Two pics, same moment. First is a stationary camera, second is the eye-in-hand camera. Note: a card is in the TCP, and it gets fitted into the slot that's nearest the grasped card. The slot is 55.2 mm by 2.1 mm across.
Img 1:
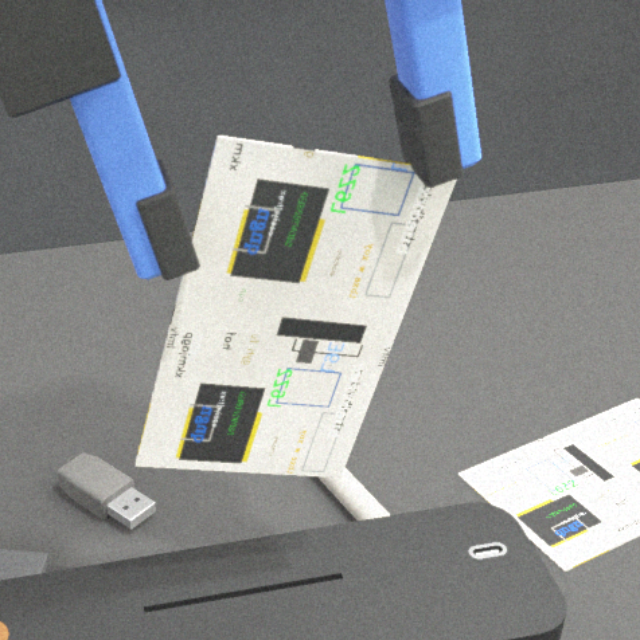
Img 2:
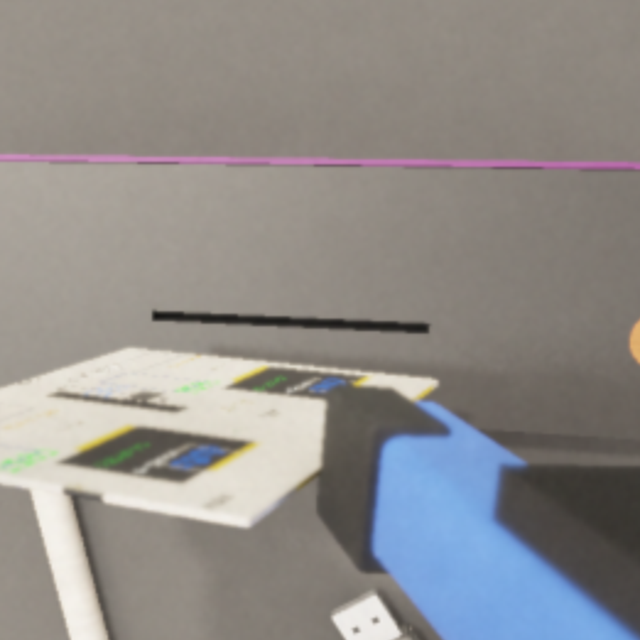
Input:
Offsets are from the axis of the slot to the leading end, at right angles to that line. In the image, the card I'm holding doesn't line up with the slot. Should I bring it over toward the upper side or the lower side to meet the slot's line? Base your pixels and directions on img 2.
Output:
upper
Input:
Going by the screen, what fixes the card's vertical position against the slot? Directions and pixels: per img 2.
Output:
Bring it higher
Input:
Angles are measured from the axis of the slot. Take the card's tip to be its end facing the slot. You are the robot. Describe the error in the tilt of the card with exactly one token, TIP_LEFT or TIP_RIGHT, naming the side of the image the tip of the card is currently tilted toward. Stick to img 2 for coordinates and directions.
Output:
TIP_RIGHT
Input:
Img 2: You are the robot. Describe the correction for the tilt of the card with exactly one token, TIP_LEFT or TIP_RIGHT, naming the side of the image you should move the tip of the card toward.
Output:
TIP_LEFT
